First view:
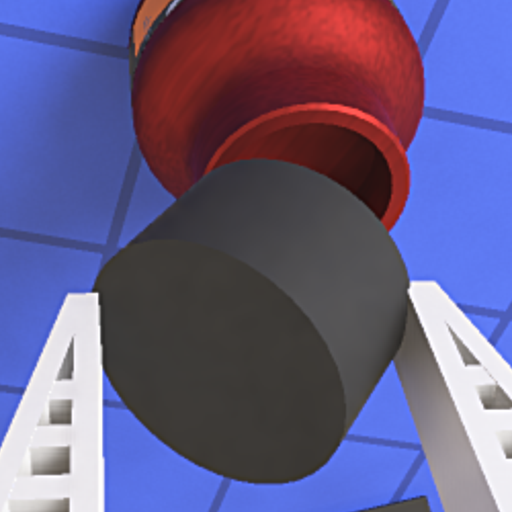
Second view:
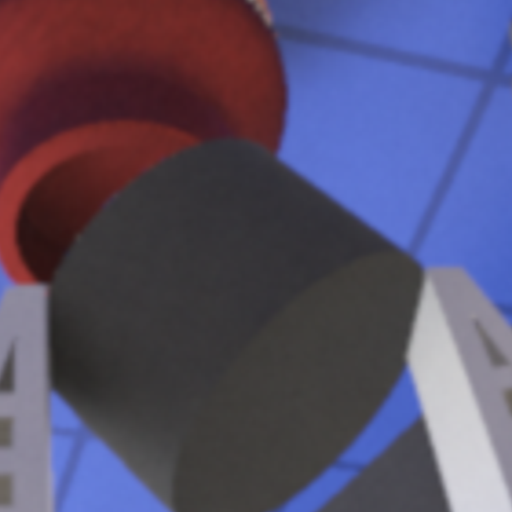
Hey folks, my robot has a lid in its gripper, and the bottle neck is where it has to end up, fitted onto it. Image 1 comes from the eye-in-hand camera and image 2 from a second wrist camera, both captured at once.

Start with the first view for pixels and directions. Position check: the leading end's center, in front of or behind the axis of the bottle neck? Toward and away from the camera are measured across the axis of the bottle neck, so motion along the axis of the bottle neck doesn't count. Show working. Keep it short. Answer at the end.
The first view: leading end at (286, 274), bottle neck at (305, 197)
The second view: leading end at (168, 277), bottle neck at (121, 232)
Let g be the gap along the axis, d the offset away from the first view's camera, and s the offset to the right in the first view
s ≈ -5.4 mm
In the first view it looks 9.4 mm out along the axis: 0.61 g + 0.79 d + 0.02 s = 9.4
In the second view it looks 5.4 mm out along the axis: 0.62 g - 0.76 d + 0.17 s = 5.4
Solving: g = 12.8 mm, d = 2.1 mm
Answer: Behind
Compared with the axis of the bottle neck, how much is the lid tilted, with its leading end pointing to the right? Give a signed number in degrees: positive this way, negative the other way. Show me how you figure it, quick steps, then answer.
Leading end at (286, 274)
20 mm back along its center line: (216, 356)
If it were straight, that would be at (313, 381)
The difference has a component of 87.2 px to the left
At about 8.23 px/mm, that's 87.2 / 8.23 = 10.6 mm
Its rear end leans asin(10.6 / 20) = 32° that way, so its leading end points to the right
Answer: 32
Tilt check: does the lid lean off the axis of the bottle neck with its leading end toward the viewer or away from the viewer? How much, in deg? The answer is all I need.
Away, 15°
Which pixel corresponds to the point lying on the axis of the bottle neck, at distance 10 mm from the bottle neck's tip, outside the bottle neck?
(318, 239)
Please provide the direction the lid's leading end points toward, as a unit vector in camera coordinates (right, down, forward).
[0.55, -0.44, 0.71]
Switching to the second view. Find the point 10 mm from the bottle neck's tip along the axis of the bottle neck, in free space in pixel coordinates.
(125, 287)
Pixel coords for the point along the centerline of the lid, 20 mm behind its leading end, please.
(293, 387)
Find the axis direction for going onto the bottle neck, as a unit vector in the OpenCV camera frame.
[-0.02, -0.57, 0.82]
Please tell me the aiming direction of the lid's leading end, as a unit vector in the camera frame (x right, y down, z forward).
[-0.59, -0.49, 0.64]
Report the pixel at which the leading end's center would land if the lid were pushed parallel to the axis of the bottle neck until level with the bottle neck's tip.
(159, 207)
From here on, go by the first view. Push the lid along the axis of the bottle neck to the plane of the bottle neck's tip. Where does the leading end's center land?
(272, 218)
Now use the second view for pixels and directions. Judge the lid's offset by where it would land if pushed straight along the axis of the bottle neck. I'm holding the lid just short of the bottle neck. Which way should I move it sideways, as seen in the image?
Left.
